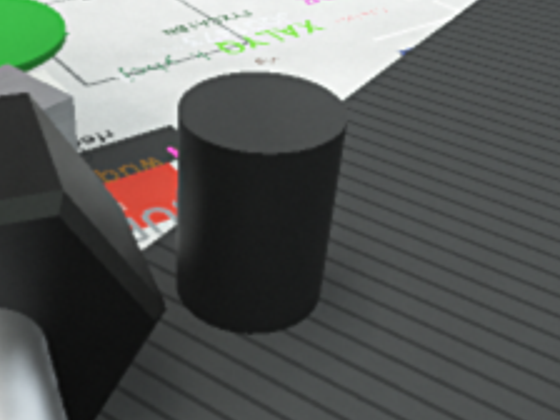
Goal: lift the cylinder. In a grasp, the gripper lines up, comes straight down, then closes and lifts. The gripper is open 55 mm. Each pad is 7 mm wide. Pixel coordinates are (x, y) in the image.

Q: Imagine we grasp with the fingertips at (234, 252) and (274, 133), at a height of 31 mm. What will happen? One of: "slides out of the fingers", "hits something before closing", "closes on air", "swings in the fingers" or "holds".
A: holds
